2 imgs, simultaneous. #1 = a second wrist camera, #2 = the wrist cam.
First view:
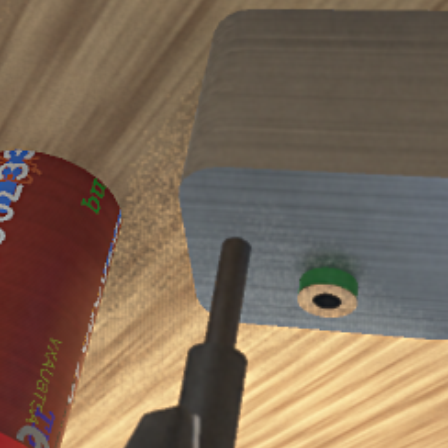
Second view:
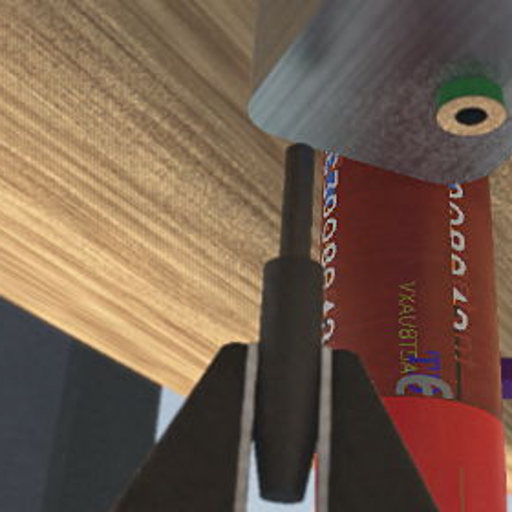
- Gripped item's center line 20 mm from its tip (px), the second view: (293, 284)
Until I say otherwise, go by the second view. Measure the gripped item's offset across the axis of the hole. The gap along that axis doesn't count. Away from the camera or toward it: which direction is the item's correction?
Toward the camera.
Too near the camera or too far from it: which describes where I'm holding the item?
Too far from it.
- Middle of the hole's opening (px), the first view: (327, 301)
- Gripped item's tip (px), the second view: (300, 148)
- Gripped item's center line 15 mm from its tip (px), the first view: (221, 337)
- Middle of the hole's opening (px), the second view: (471, 116)
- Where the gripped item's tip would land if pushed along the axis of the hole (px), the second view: (302, 120)
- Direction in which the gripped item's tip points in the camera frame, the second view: [0.08, -0.84, 0.54]
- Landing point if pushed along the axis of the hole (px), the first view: (241, 216)
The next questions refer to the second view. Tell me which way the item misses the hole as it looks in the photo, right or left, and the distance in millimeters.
Left, 22 millimeters
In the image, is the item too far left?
Yes
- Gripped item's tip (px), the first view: (237, 243)
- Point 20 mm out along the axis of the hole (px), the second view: (479, 250)
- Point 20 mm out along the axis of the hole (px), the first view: (315, 421)
